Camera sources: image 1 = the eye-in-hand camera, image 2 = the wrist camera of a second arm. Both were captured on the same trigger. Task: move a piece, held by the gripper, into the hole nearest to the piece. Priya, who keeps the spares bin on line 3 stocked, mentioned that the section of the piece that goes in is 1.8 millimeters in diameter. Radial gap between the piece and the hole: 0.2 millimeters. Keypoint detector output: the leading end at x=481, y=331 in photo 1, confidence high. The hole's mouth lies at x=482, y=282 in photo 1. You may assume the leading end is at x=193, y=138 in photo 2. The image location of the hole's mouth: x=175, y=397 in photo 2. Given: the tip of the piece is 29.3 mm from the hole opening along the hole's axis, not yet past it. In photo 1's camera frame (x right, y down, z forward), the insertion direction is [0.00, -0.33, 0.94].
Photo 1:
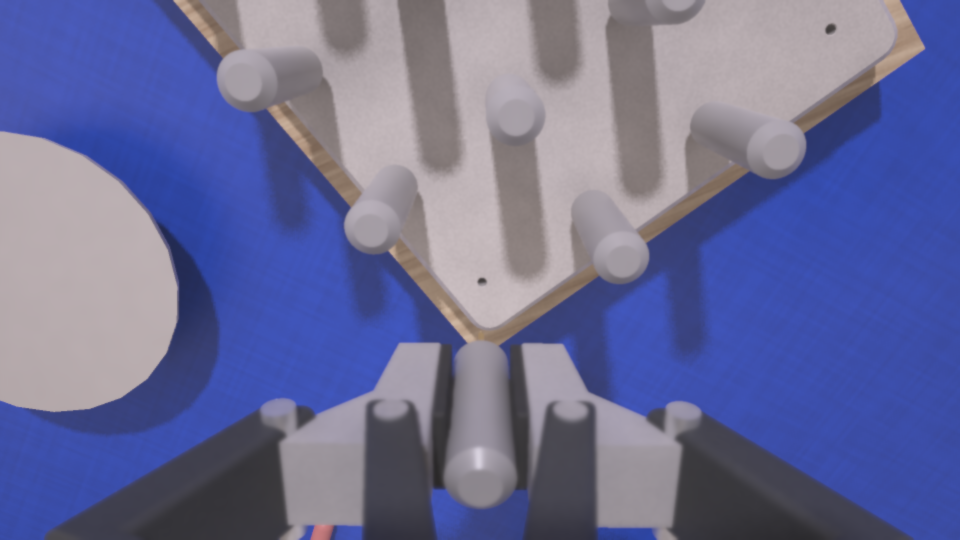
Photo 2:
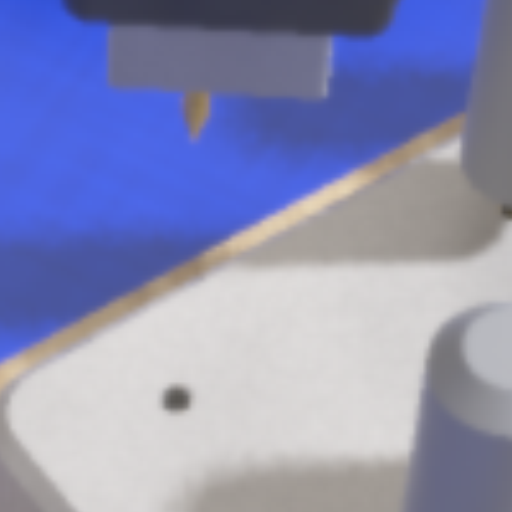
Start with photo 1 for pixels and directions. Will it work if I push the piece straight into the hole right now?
Yes. It's lined up and straight, so slide it straight in.
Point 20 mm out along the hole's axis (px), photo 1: x=482, y=314
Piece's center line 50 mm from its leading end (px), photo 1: x=480, y=483
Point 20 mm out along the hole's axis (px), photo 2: x=186, y=227
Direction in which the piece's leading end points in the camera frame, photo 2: [0.00, 0.54, 0.84]
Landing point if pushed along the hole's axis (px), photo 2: x=176, y=395
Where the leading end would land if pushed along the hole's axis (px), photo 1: x=481, y=282
